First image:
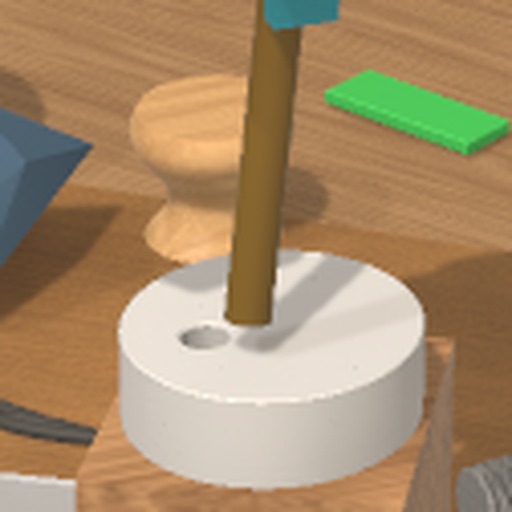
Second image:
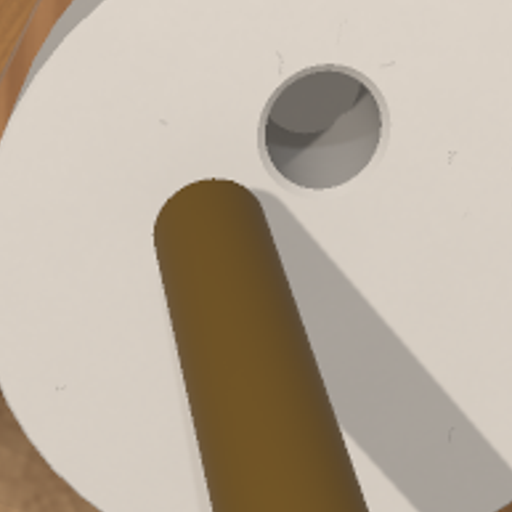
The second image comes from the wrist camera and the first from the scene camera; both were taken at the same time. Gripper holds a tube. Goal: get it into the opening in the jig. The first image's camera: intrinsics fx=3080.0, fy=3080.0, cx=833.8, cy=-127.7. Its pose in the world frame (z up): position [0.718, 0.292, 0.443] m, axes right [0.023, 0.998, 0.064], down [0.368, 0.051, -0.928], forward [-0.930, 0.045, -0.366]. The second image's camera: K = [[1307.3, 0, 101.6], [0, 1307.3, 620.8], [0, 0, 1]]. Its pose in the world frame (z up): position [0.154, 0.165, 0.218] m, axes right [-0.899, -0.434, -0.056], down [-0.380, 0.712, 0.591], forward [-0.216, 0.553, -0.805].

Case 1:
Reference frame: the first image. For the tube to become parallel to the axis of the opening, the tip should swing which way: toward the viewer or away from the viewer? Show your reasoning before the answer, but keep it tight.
If it were straight, the tube would be seen about 60° from end-on
It's seen about 70° from end-on
Its tail end leans 70 - 60 = 10° away from the viewer, so its tip points toward the viewer
So: away

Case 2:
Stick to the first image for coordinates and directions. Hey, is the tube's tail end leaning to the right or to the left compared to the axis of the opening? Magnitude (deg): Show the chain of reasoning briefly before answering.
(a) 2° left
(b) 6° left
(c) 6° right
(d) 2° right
Tip at (247, 319)
50 mm back along its center line: (271, 96)
If it were straight, that would be at (246, 110)
The difference has a component of 25.3 px to the right
At about 4.82 px/mm, that's 25.3 / 4.82 = 5.2 mm
Its tail end leans asin(5.2 / 50) = 6° that way, so its tip points to the left
So: c

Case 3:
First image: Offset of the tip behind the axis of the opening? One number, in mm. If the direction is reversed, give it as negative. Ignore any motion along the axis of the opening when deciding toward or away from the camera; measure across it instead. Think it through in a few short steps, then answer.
The first image: tip at (247, 319), opening at (205, 335)
The second image: tip at (209, 232), opening at (323, 133)
Let g be the gap along the axis, d the offset away from the first image's camera, and s the offset to the right in the first image
s ≈ 9.0 mm
In the first image it looks 3.0 mm out along the axis: 0.86 g + 0.5 d = 3.0
In the second image it looks -11.8 mm across the axis (right is positive): 0.8 d - 0.61 s = -11.8
Solving: g = 8.1 mm, d = -7.9 mm
So: -7.9
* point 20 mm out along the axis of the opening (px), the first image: (204, 254)
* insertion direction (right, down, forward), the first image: [-0.06, 0.93, 0.37]
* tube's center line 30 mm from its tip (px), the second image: (266, 434)
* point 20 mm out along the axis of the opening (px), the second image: (343, 207)
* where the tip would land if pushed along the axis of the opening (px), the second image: (208, 202)
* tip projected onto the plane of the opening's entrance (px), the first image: (248, 352)

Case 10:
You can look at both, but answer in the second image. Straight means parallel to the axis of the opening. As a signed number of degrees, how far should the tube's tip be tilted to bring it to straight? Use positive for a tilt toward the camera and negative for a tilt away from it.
-10°
